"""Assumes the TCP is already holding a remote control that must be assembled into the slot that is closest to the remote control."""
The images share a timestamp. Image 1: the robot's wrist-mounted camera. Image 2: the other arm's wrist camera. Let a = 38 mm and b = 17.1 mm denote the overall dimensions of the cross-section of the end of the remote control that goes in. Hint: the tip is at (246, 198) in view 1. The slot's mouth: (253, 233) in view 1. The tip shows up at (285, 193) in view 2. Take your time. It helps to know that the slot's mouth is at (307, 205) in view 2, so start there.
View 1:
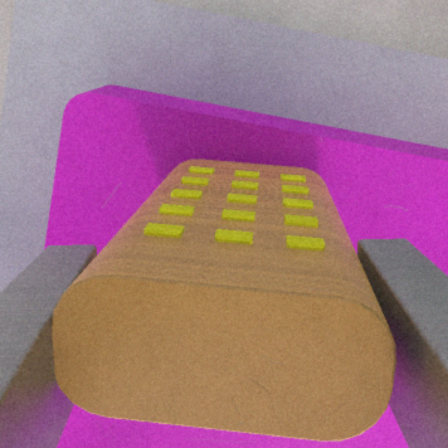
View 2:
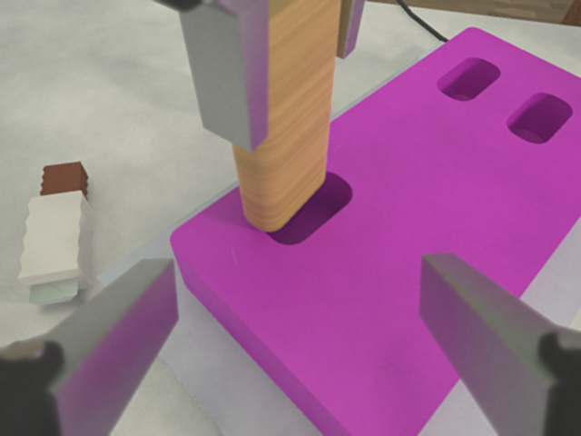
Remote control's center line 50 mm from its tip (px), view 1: (235, 264)
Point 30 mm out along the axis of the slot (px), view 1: (261, 276)
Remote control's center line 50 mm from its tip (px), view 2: (282, 94)
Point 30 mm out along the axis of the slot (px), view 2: (314, 152)
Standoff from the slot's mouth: 2.5 mm
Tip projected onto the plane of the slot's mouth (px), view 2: (285, 197)
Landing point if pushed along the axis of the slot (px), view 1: (246, 196)
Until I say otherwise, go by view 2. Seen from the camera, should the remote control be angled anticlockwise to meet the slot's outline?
No
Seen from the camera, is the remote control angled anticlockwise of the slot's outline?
Yes
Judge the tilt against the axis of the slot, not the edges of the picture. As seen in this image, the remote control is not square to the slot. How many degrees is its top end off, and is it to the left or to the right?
3 degrees, to the left
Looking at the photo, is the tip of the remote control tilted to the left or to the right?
To the right.
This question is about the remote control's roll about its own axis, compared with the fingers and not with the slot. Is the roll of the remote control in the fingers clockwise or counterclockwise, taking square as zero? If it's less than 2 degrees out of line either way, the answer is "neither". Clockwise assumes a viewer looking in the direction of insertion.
Clockwise
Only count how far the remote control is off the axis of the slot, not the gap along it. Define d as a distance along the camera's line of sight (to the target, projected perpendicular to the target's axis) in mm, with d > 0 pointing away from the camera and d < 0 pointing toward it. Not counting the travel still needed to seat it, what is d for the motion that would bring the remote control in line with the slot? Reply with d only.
-3.0
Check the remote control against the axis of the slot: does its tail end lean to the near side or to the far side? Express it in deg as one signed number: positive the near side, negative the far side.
3
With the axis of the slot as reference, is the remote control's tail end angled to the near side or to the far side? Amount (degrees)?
Near side, 3 degrees
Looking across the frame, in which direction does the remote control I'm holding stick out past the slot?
To the left.
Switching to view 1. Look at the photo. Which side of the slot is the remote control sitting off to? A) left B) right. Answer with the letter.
A
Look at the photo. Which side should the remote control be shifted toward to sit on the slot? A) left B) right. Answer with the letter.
B
